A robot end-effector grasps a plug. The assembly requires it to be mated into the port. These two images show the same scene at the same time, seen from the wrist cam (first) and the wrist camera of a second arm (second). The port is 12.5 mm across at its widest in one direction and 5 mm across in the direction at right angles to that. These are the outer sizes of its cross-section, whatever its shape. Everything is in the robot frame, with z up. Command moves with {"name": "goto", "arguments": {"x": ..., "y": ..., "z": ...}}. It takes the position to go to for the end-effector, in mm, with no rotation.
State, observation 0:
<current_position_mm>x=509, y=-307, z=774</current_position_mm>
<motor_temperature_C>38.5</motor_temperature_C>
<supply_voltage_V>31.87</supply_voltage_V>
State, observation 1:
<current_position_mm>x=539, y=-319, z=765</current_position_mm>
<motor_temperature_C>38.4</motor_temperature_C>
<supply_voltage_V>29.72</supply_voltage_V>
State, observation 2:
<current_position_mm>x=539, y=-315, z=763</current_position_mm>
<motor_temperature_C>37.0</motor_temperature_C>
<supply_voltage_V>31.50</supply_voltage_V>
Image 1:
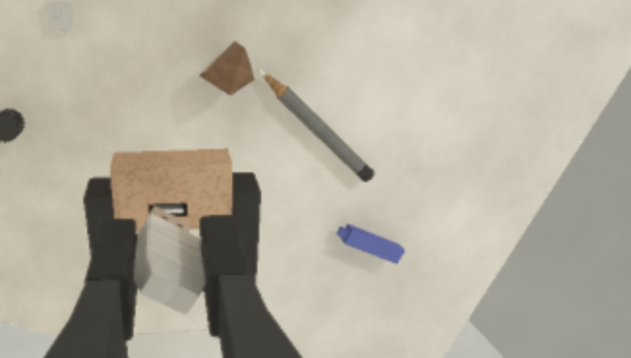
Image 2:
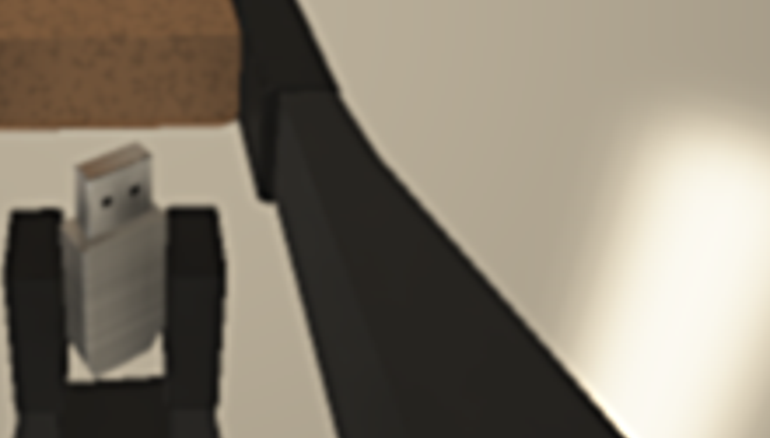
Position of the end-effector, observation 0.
x=509, y=-307, z=774
